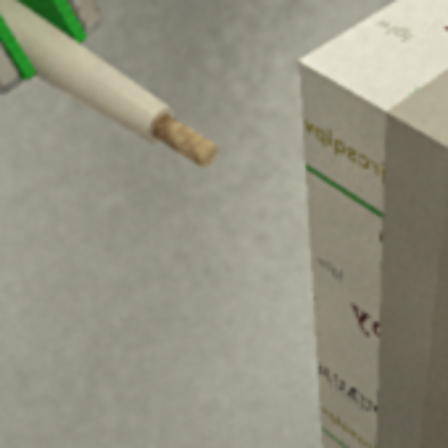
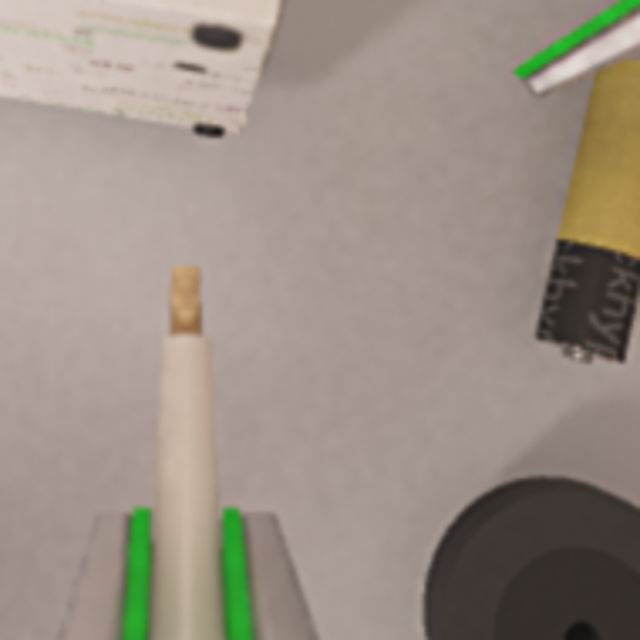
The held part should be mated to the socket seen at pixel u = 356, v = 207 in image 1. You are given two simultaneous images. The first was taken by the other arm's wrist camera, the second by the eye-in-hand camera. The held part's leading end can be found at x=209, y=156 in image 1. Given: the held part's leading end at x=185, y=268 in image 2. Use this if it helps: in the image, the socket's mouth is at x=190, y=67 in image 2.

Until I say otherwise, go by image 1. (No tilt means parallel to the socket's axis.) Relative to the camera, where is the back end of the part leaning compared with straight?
Toward the camera
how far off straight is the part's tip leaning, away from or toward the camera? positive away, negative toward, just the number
+15°
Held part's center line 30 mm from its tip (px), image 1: x=42, y=50
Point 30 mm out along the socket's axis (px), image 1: x=197, y=103
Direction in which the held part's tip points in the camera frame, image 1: [0.83, 0.54, -0.17]
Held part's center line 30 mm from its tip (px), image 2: x=186, y=536
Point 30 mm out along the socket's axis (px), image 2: x=147, y=312
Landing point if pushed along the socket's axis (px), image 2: x=217, y=78
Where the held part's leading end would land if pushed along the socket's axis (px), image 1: x=337, y=243
